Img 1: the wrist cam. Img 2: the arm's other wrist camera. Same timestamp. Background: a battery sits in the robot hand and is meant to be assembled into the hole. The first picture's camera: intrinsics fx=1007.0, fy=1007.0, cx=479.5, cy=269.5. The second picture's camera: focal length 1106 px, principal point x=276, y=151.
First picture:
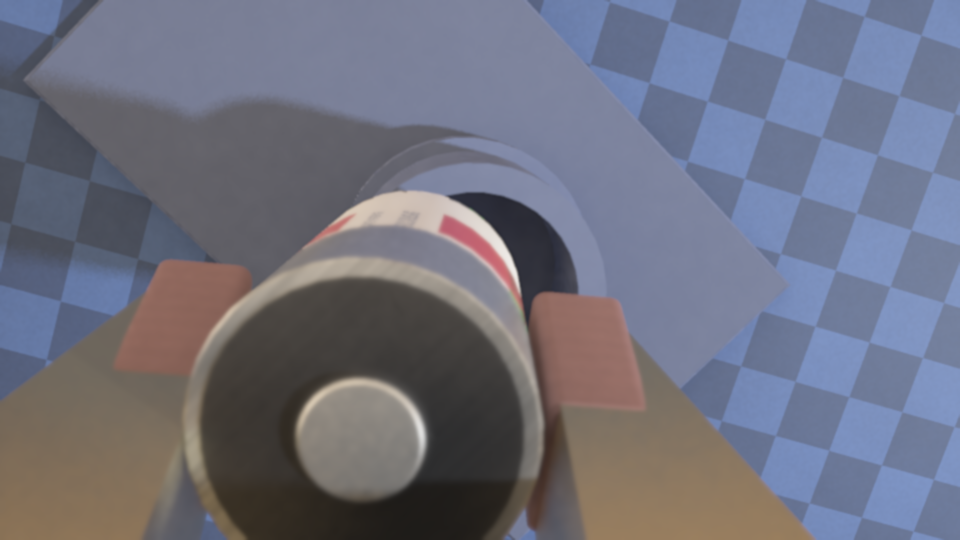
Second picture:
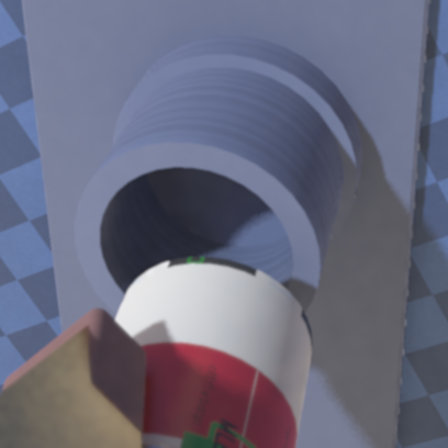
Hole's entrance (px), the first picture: x=474, y=296
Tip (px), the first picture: x=411, y=297
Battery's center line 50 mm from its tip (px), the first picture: x=362, y=436
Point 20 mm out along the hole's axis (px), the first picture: x=485, y=334
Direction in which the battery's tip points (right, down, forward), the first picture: [0.01, -0.17, 0.99]
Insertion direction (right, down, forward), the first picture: [-0.07, -0.18, 0.98]
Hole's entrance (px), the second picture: x=195, y=253
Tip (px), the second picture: x=215, y=332
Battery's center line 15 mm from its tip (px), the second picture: x=192, y=415
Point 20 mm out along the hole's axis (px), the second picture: x=153, y=346
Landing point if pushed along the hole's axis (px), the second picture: x=229, y=297
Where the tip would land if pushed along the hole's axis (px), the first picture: x=411, y=285
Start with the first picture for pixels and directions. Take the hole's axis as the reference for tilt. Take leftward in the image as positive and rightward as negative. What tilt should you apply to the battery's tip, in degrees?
4.1°
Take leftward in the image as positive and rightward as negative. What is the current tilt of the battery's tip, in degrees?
-4.1°
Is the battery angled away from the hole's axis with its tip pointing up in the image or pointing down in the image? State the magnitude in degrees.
Down, 0.4°
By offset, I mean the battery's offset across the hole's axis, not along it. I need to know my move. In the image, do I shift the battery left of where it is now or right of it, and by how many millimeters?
Right of it, 8 mm
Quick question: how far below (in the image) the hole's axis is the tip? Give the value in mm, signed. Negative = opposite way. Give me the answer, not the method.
-2
